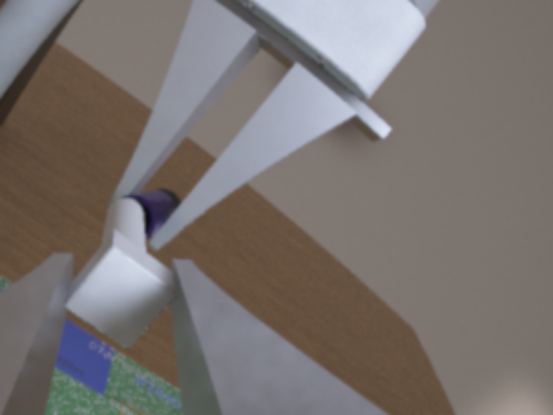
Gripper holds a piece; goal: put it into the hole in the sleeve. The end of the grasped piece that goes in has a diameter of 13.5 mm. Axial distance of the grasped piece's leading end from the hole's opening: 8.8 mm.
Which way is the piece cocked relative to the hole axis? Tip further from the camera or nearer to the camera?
further

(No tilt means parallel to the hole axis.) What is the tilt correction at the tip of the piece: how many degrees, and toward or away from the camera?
14° toward the camera
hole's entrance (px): (132, 219)
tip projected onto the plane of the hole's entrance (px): (132, 212)
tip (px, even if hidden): (125, 214)

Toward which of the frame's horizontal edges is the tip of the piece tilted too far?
Toward the top edge
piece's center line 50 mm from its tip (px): (122, 264)

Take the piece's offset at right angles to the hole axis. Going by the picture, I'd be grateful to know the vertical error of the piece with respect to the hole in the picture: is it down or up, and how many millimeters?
Up, 2.6 mm

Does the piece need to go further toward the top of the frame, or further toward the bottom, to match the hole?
Further toward the bottom
